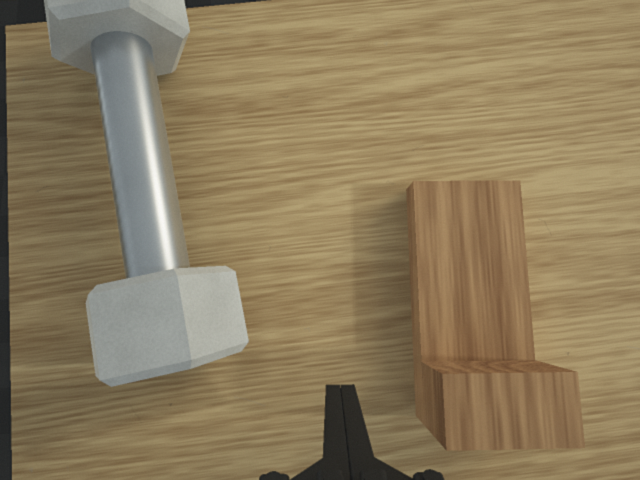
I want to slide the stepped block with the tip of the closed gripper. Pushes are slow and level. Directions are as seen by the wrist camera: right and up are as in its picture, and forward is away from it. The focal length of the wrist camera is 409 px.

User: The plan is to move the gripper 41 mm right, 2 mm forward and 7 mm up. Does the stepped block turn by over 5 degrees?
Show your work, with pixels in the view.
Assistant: The push goes from (339, 404) to (448, 385).
In the view, it goes mostly right.
The center of mass is at (476, 327). Projected to the push's height, it's at (492, 330).
The push's line passes below the center of mass.
Pushing right, below the center of mass, turns it counterclockwise.
Answer: Yes
